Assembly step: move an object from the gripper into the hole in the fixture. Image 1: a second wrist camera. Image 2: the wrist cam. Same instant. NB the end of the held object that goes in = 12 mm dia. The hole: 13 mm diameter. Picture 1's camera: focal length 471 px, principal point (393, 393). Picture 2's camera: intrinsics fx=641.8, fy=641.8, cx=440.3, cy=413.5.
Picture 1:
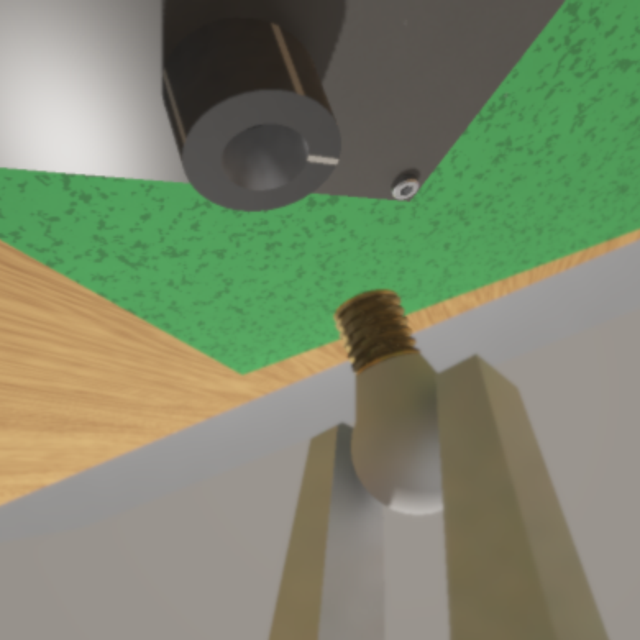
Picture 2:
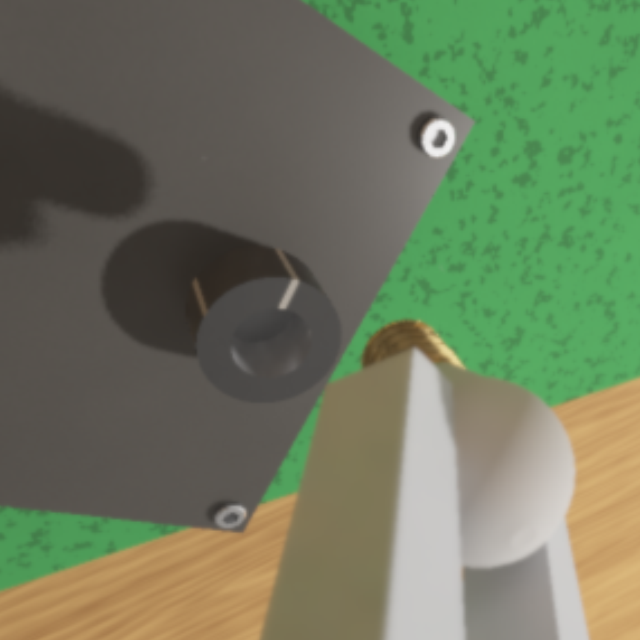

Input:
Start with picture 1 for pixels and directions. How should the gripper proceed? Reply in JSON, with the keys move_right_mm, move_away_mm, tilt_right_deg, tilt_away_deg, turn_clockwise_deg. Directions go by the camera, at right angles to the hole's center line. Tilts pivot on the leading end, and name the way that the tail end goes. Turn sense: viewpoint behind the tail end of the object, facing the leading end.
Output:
{"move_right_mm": -7.1, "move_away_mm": -14.1, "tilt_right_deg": 0, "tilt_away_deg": 1, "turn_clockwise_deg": 0}
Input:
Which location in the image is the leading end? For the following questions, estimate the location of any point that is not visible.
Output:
(365, 306)
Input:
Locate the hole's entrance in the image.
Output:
(266, 159)
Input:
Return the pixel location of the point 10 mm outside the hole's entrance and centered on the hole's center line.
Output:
(285, 216)
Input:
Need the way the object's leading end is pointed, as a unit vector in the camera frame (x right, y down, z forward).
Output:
[-0.34, -0.92, 0.22]
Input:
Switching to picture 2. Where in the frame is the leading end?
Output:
(399, 354)
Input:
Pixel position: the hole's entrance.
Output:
(272, 343)
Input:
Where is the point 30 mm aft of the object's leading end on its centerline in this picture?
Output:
(498, 499)
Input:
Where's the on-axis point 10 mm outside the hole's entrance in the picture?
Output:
(287, 376)
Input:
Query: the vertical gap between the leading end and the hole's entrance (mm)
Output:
21.2 mm
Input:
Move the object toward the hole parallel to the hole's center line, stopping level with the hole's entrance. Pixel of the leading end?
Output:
(351, 288)
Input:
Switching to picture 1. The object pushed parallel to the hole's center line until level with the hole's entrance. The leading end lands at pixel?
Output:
(327, 201)
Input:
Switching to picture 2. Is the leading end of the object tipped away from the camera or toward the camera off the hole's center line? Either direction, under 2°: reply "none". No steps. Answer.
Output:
none
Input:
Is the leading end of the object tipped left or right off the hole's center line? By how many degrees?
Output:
right, 1°
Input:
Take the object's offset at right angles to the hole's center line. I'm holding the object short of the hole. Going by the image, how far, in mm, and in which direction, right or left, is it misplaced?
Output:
15.7 mm, right
